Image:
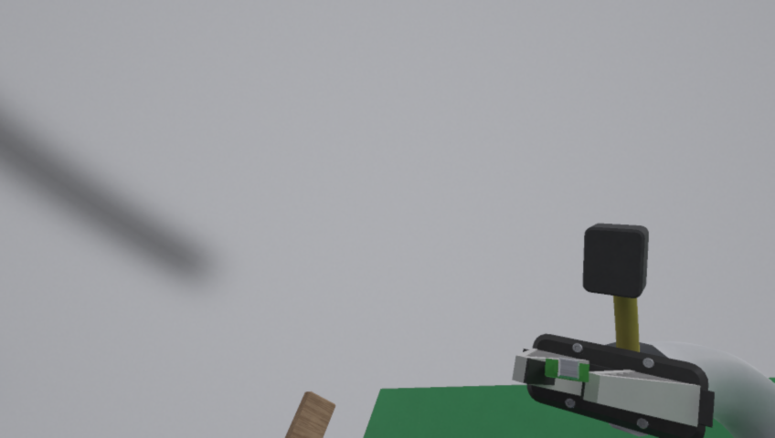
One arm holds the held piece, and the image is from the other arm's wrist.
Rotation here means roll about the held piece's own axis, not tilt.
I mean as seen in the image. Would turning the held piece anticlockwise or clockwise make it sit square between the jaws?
clockwise
